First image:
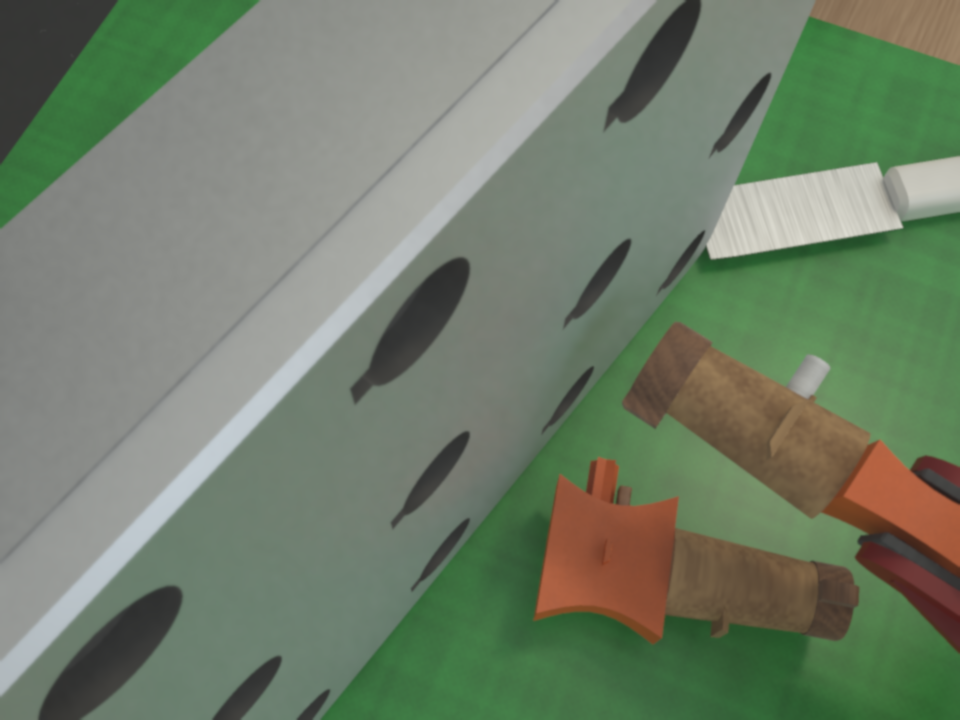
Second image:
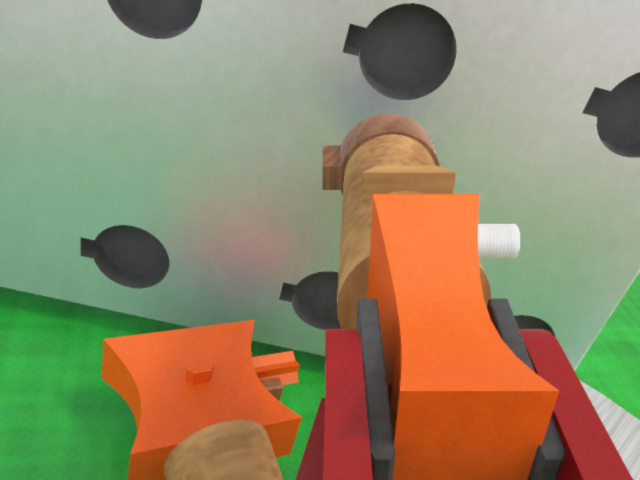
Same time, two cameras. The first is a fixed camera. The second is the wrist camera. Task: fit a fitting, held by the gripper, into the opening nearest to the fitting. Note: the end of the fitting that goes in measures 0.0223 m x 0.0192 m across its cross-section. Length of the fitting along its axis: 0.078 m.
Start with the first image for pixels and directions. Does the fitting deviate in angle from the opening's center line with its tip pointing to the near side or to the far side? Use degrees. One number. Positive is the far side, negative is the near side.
-2

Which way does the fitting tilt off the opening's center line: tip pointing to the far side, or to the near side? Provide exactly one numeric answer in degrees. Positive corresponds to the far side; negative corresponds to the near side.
-2

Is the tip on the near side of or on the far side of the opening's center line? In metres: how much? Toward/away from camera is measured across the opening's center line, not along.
Far side, 0.015 m

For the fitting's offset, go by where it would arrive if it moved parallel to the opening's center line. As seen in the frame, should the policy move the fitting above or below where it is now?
Above

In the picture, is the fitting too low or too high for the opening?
It's too low in the picture.

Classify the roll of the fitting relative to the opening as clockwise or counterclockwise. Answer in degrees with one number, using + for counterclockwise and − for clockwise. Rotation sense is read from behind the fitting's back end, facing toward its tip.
13

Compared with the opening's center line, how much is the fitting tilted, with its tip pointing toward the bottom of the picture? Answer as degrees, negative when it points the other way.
3

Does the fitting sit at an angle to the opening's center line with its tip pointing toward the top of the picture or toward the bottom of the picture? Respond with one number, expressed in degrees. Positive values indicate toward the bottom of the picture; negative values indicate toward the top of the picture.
3
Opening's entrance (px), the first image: (602, 279)
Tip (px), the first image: (652, 356)
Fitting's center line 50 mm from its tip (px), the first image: (857, 486)
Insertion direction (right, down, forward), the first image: [-0.78, -0.58, 0.23]
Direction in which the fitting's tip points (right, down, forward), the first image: [-0.82, -0.54, 0.20]
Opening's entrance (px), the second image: (407, 53)
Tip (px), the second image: (385, 156)
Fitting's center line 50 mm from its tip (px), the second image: (417, 326)
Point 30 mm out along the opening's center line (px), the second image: (417, 107)
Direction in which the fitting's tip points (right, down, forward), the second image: [0.00, -0.57, 0.82]
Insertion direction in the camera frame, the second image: [0.06, -0.55, 0.83]
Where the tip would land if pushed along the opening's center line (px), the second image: (383, 124)
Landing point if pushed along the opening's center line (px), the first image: (592, 314)
